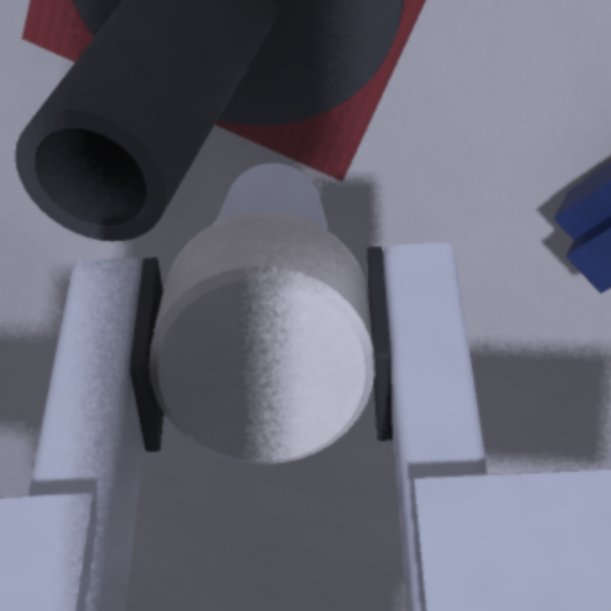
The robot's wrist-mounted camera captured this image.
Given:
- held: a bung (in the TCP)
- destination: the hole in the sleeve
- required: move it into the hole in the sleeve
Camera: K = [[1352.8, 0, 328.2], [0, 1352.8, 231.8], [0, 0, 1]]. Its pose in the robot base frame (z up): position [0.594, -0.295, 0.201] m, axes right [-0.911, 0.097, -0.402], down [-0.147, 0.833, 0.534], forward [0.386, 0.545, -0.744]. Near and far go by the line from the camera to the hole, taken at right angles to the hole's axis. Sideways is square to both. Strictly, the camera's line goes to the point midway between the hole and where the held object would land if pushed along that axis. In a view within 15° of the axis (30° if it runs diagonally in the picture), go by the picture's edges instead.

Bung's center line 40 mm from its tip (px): (263, 352)
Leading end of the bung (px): (273, 208)
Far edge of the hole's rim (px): (71, 215)
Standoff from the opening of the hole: 7.4 mm

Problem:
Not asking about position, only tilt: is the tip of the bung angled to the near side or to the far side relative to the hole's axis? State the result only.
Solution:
Far side

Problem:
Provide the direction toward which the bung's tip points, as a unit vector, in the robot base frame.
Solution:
[0.42, 0.17, -0.89]
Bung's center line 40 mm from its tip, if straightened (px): (170, 422)
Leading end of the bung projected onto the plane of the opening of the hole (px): (289, 175)

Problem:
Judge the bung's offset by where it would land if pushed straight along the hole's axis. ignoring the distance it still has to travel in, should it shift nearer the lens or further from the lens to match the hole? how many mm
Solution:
further from the lens, 19.1 mm

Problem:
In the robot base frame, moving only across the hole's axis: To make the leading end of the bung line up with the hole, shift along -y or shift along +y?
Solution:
+y

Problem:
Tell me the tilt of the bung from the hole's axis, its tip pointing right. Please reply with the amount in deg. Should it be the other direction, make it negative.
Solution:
-6.1

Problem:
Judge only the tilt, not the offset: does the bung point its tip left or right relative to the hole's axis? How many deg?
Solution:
Left, 6.1 degrees

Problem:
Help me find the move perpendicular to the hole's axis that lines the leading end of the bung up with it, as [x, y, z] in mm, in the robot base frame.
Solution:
[30.2, 2.4, 4.3]

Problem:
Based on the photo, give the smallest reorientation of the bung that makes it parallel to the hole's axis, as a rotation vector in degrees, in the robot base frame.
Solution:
[-13, 17, -3]
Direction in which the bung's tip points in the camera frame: [-0.01, -0.40, 0.92]
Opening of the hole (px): (90, 178)
